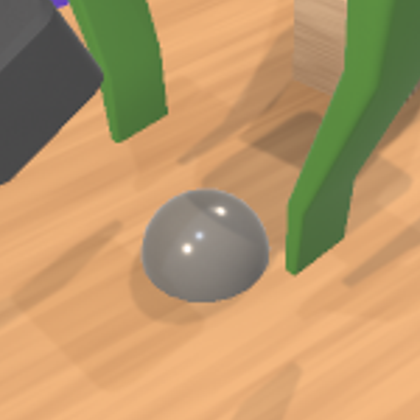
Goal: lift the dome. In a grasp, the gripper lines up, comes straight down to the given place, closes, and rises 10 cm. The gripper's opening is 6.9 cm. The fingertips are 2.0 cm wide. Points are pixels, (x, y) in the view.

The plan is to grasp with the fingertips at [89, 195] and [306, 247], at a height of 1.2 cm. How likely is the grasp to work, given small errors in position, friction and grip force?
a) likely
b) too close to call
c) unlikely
b
